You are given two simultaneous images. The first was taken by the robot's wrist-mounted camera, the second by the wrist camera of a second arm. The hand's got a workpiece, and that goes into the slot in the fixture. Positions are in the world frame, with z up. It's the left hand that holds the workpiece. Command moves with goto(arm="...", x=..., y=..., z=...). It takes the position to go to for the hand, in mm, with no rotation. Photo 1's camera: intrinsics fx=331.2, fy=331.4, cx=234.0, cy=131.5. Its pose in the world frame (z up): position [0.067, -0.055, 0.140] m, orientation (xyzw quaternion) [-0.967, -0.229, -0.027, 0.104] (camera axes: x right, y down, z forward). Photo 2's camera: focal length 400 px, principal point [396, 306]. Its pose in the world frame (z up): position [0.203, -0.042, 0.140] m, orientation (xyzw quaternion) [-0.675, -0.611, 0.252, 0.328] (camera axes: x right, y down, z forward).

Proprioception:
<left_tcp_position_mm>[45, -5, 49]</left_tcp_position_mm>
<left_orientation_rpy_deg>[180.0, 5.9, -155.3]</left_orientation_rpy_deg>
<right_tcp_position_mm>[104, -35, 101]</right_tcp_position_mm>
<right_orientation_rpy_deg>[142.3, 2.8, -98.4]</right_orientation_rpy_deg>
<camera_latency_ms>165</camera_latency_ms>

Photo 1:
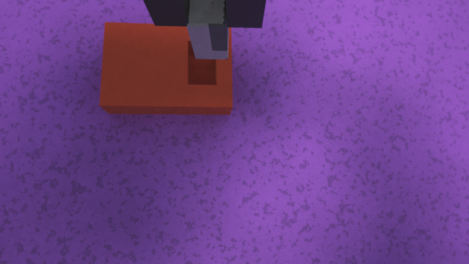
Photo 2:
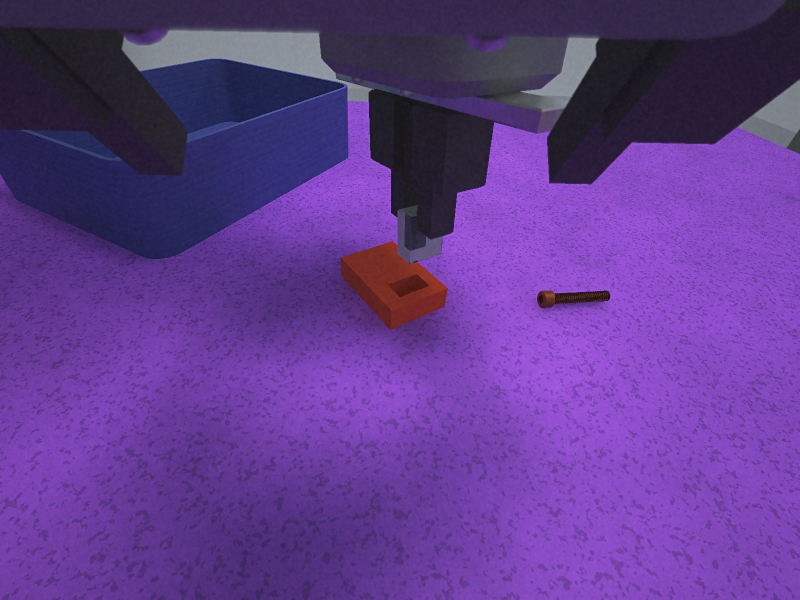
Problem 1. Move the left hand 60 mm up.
goto(arm="left", x=45, y=-5, z=109)
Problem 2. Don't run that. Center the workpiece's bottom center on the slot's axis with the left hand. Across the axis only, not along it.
goto(arm="left", x=43, y=-8, z=49)
